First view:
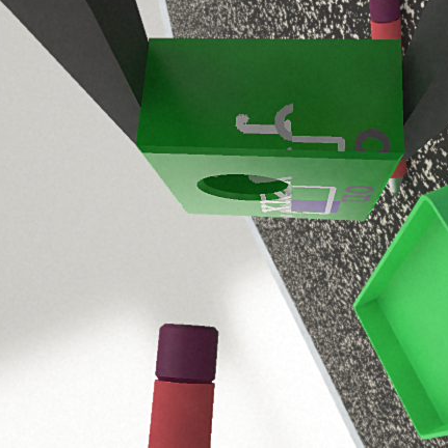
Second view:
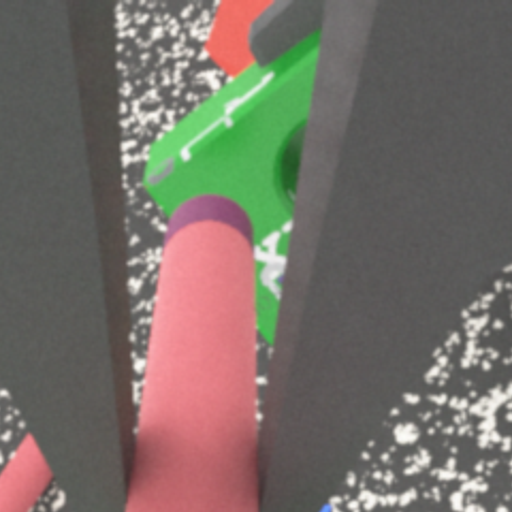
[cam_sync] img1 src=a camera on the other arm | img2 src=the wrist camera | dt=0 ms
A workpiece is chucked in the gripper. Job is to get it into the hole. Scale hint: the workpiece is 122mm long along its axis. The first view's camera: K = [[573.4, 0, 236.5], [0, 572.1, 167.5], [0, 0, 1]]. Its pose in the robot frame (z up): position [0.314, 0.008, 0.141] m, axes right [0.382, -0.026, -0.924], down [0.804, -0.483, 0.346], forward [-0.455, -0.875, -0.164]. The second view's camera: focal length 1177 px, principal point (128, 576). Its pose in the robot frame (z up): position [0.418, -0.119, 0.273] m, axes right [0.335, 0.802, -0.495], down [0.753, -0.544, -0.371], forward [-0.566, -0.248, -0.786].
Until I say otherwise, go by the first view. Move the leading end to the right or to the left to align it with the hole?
Right
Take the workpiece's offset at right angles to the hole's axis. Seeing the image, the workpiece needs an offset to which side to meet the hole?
The right
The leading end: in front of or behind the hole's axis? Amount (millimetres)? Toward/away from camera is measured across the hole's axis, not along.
Behind, 18.2 mm
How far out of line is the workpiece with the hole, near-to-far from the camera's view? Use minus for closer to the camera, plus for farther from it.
+18.2 mm
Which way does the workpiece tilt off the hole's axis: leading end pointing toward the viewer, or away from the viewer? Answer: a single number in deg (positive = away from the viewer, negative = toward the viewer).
0
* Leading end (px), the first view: (189, 325)
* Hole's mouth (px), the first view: (245, 188)
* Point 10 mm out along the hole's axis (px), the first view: (242, 233)
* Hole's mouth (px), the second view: (334, 171)
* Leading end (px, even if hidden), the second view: (209, 235)
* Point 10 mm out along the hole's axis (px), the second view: (337, 191)
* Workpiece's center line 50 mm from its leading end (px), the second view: (200, 389)
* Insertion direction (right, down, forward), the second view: [0.08, -0.61, 0.79]
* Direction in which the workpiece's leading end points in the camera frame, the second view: [0.08, -0.61, 0.79]
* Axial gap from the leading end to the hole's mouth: 28.9 mm
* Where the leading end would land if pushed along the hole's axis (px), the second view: (213, 173)
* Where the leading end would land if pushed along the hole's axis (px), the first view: (199, 204)
